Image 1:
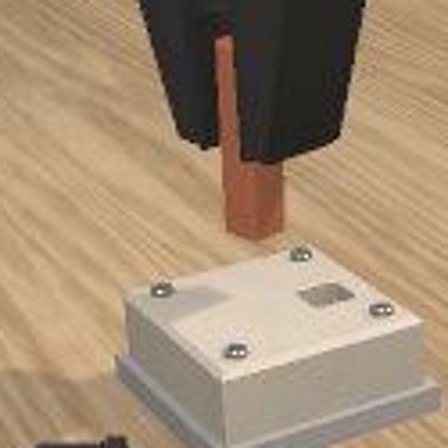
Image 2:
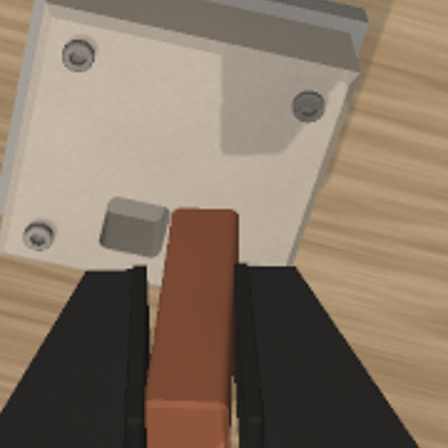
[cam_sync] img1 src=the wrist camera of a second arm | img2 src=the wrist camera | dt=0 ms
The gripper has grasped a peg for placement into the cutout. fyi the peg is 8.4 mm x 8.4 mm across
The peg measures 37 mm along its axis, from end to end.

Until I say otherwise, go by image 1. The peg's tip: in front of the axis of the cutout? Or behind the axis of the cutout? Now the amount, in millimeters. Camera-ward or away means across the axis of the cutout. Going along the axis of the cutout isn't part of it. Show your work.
Image 1: tip at [255, 230], cutout at [325, 294]
Image 2: tip at [205, 234], cutout at [134, 228]
Let g be the gap along the axis, d the offset away from image 1's camera, and s the offset to the right in image 1
s ≈ -12.0 mm
In image 1 it looks 12.2 mm out along the axis: 0.91 g + 0.42 d + 0.01 s = 12.2
In image 2 it looks 9.0 mm across the axis (right is positive): 0.82 d - 0.57 s = 9.0
Solving: g = 12.3 mm, d = 2.6 mm
Final answer: 2.6 mm behind

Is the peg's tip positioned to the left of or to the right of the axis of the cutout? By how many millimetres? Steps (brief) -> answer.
Tip at [255, 230], cutout at [325, 294]
Gap along the axis ≈ 12.3 mm
Pushed straight in, it lands at [259, 292]
Its miss has a component of 65.3 px to the left
Scale that way ≈ 5.46 px/mm
Offset = 65.3 / 5.46 = 12.0 mm
Final answer: 12.0 mm left

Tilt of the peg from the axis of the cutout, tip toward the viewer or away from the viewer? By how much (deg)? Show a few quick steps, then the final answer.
If it were straight, the peg would be seen about 68° from end-on
It's seen about 64° from end-on
Its rear end leans 68 - 64 = 4° toward the viewer, so its tip points away from the viewer
Final answer: 4° away

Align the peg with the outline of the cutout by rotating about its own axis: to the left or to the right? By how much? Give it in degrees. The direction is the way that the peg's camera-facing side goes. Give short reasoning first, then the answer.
Across its tip, its midline runs from [240, 237] to [270, 224]
Matched to the cutout, that would run from [237, 235] to [273, 226]
So it's rolled about 15° to the right
Final answer: 15° left
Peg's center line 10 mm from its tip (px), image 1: [253, 180]
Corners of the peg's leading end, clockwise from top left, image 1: [226, 231], [257, 218], [284, 230], [254, 243]
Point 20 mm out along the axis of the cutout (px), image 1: [320, 193]
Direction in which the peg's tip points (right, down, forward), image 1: [-0.02, 0.90, 0.43]
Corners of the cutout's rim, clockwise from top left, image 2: [110, 195], [172, 209], [158, 259], [97, 246]
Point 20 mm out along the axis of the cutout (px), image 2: [127, 318]
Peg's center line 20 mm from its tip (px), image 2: [196, 332]
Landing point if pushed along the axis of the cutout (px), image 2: [205, 183]
